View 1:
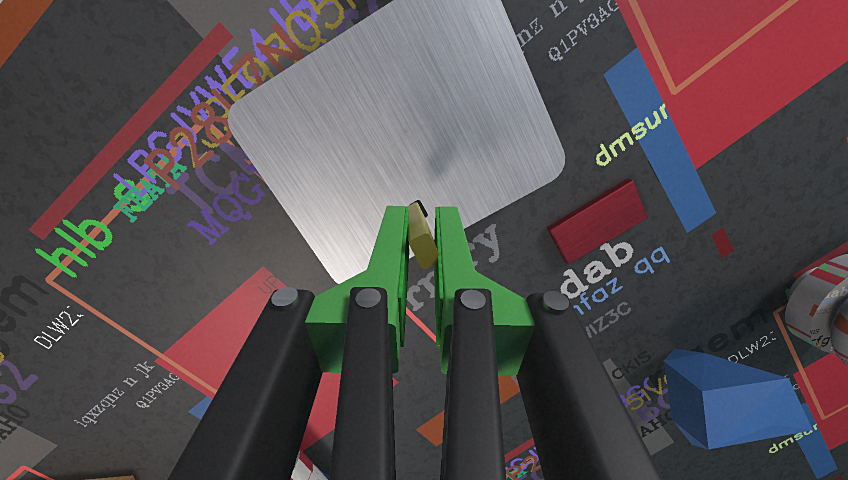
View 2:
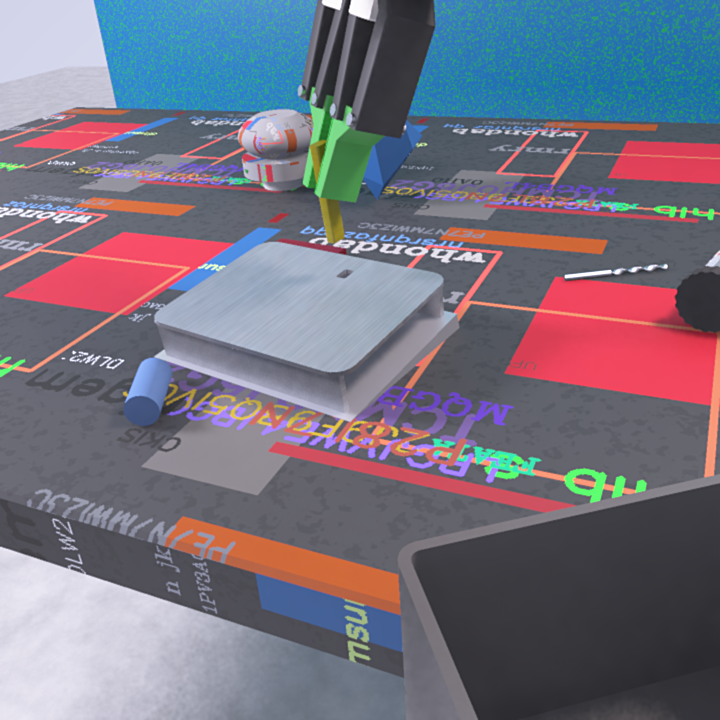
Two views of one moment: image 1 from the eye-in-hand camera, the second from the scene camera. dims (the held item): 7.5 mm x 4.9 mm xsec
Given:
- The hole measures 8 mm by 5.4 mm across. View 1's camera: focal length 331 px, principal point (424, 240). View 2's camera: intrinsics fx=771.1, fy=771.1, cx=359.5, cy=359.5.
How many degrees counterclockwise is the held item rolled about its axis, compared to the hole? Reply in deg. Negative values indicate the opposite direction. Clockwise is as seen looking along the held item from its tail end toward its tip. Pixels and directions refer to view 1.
-3
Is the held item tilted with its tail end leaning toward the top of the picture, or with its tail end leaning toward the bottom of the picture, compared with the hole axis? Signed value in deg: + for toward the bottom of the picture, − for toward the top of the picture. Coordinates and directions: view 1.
-1
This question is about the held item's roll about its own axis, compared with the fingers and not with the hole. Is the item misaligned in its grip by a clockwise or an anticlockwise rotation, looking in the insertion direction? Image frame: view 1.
Anticlockwise
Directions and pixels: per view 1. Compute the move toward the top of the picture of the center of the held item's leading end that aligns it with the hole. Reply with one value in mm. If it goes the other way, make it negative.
-2.3
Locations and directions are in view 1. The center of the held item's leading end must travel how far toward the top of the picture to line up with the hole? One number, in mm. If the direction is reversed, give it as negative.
-2.3
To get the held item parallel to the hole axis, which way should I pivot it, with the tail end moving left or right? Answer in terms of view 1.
left
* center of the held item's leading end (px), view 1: (415, 214)
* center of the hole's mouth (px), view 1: (418, 210)
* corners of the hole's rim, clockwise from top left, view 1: (407, 205), (419, 198), (428, 215), (417, 222)
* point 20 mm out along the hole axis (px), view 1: (419, 221)
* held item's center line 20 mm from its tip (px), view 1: (418, 227)
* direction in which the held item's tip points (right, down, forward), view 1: [-0.07, -0.27, 0.96]
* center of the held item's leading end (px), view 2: (336, 239)
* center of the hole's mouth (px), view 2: (345, 273)
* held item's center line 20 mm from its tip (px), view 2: (328, 196)
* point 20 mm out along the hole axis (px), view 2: (339, 233)
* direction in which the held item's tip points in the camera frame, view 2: [0.15, 0.84, 0.53]
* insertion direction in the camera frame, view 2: [0.12, 0.82, 0.55]
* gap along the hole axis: 18.4 mm
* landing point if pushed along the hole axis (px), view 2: (341, 276)
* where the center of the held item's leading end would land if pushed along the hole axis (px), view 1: (415, 204)
